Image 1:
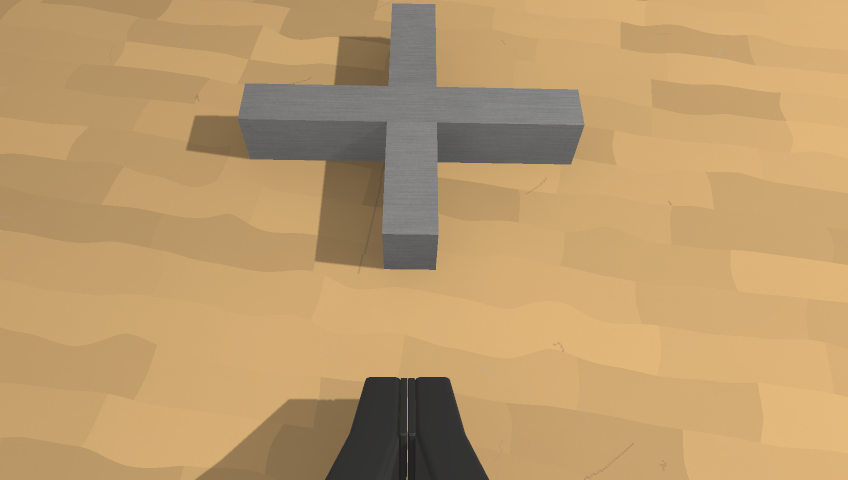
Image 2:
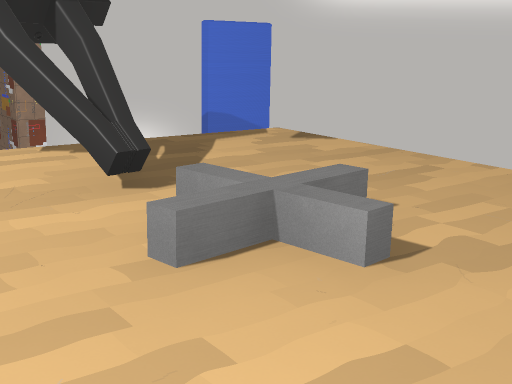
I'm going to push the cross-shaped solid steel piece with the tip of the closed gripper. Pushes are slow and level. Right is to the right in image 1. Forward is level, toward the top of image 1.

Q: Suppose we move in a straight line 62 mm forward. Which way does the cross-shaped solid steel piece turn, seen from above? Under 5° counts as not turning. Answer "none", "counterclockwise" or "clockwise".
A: none

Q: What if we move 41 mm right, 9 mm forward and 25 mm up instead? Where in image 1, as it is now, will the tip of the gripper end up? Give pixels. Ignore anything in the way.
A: [604, 328]
